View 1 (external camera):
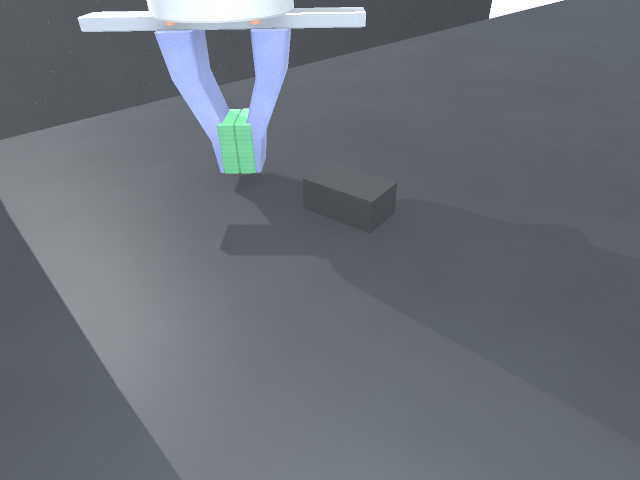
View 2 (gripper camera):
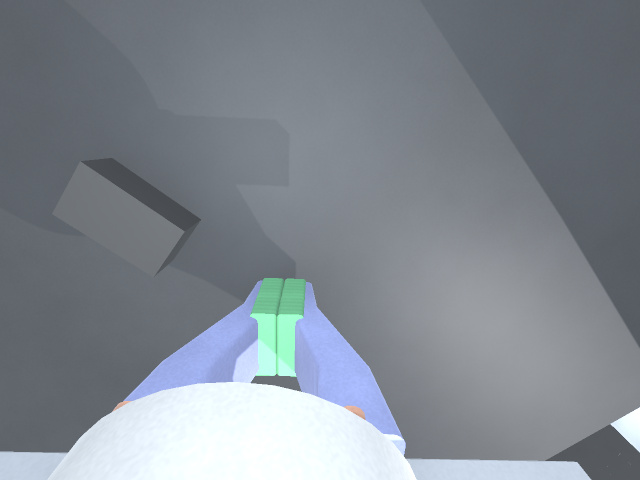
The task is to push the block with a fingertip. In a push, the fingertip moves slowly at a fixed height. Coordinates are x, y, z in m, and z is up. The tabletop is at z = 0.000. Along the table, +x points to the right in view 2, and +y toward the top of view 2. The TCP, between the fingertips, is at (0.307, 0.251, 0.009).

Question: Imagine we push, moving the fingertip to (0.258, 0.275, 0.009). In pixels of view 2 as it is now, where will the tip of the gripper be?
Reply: (151, 250)

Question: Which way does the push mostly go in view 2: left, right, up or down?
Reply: left

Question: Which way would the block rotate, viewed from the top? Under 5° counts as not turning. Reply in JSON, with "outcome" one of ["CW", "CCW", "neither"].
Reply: {"outcome": "CW"}

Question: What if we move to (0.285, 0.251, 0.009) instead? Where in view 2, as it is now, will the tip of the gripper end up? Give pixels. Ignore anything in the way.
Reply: (228, 305)
